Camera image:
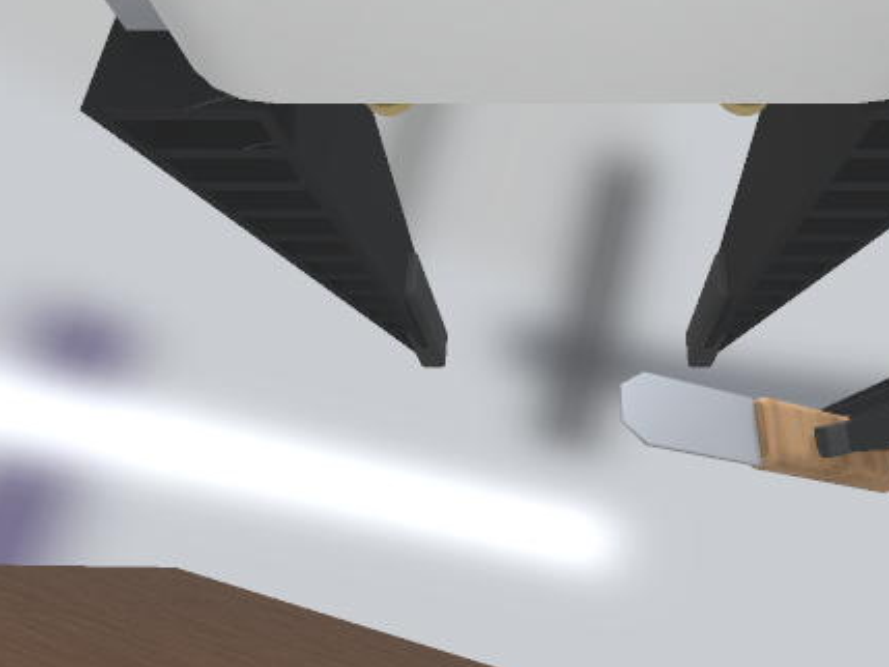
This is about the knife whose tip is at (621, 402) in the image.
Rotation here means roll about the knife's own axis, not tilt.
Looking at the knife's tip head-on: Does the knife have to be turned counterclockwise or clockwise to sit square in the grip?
Clockwise
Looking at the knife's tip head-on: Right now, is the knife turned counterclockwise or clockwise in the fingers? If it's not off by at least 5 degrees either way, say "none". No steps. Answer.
Counterclockwise
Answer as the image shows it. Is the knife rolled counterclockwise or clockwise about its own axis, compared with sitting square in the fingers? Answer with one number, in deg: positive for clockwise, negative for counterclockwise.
-17.6
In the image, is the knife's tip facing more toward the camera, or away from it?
Toward
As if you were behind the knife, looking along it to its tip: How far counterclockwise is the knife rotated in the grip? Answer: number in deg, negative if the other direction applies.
-17.6
